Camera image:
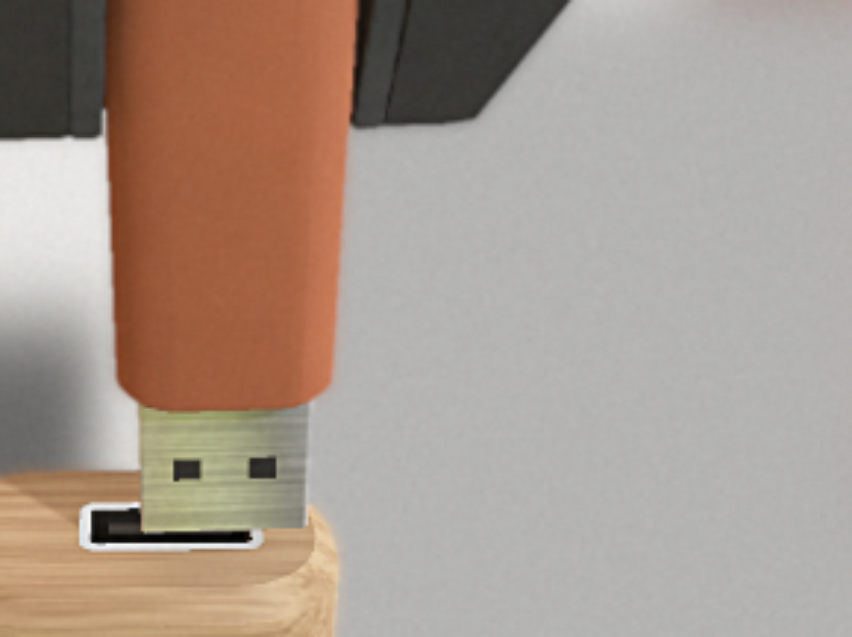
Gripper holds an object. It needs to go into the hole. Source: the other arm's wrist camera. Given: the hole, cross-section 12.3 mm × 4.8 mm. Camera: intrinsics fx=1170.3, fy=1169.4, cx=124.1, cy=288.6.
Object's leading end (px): (221, 512)
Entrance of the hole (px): (170, 525)
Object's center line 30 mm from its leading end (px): (225, 129)
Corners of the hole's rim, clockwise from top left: (91, 509), (246, 508), (252, 543), (89, 544)
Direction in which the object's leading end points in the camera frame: [0.03, 0.88, 0.47]
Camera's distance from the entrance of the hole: 9.3 cm
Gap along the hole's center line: 3.3 mm
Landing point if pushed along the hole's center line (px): (220, 550)
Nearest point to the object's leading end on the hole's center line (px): (170, 488)
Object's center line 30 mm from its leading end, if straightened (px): (231, 114)
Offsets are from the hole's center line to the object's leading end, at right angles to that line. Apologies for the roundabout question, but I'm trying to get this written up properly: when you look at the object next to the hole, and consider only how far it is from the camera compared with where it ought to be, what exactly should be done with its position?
Move it farther from the camera
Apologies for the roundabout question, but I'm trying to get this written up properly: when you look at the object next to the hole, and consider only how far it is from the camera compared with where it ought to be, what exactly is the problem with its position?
It's too close to the camera
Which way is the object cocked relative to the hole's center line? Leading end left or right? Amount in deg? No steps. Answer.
Right, 1°
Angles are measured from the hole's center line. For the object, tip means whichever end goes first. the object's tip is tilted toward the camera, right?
no
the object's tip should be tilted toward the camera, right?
yes
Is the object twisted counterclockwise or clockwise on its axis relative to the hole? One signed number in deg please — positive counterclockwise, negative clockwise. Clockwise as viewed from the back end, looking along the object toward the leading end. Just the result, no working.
0
